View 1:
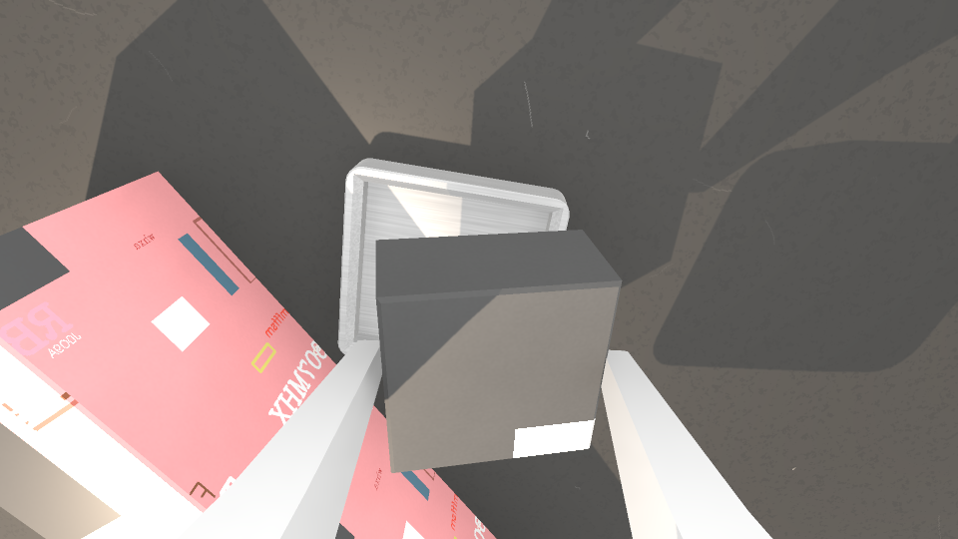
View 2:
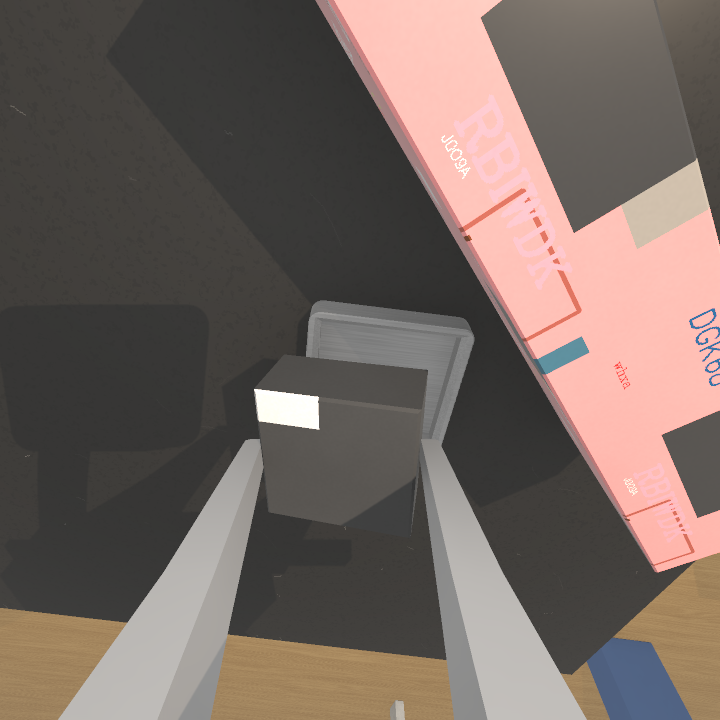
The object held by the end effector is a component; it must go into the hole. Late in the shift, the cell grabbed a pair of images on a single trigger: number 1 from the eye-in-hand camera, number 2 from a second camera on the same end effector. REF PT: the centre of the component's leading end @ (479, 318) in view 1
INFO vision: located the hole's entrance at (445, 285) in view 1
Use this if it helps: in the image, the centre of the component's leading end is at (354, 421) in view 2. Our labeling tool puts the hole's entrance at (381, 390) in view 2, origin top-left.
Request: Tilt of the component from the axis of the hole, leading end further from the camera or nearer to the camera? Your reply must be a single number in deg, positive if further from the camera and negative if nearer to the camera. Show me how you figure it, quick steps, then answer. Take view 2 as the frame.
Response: Leading end at (354, 421)
20 mm back along its center line: (337, 463)
If it were straight, that would be at (353, 469)
The difference has a component of 5.3 px nearer to the camera
At about 2.67 px/mm, that's 5.3 / 2.67 = 2.0 mm
Its back end leans asin(2.0 / 20) = 6° that way, so its leading end points further from the camera
Final answer: 6
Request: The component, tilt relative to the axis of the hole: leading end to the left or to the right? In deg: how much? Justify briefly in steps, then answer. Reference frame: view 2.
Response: Leading end at (354, 421)
20 mm back along its center line: (337, 463)
If it were straight, that would be at (353, 469)
The difference has a component of 15.5 px to the left
At about 3.7 px/mm, that's 15.5 / 3.7 = 4.2 mm
Its back end leans asin(4.2 / 20) = 12° that way, so its leading end points to the right
Final answer: right, 12 degrees
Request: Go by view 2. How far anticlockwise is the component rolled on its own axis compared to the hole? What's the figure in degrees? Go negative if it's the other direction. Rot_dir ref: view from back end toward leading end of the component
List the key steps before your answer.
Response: Across its leading end, its midline runs from (291, 413) to (420, 430)
Matched to the hole, that would run from (291, 406) to (418, 437)
So it's rolled about 8° anticlockwise
Final answer: 8
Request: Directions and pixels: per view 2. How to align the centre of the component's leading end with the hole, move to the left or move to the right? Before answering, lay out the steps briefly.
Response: Leading end at (354, 421), hole at (381, 390)
Gap along the axis ≈ 16.4 mm
Pushed straight in, it lands at (354, 390)
Its miss has a component of 26.5 px to the left
Scale that way ≈ 2.91 px/mm
Offset = 26.5 / 2.91 = 9.1 mm
Final answer: right
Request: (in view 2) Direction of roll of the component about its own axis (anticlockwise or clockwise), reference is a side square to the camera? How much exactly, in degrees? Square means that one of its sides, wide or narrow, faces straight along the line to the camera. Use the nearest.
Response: anticlockwise, 18 degrees
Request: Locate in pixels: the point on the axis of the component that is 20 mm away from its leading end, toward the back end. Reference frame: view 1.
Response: (496, 378)
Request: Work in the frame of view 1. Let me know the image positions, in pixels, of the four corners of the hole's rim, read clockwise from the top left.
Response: (361, 183), (553, 215), (517, 371), (351, 346)
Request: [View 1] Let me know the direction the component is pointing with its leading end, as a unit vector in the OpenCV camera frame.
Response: [-0.18, -0.50, 0.85]
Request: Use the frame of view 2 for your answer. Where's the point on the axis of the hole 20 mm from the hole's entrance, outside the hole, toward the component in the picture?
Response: (383, 429)
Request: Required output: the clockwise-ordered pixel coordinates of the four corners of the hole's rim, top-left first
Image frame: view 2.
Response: (320, 323), (462, 340), (431, 445), (310, 433)
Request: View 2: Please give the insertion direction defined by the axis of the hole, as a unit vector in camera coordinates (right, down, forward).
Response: [0.00, -0.52, 0.85]
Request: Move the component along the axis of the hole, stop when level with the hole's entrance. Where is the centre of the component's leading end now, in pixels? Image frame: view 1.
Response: (481, 285)
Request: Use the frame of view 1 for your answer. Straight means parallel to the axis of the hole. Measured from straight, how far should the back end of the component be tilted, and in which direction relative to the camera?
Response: 4°, toward the camera
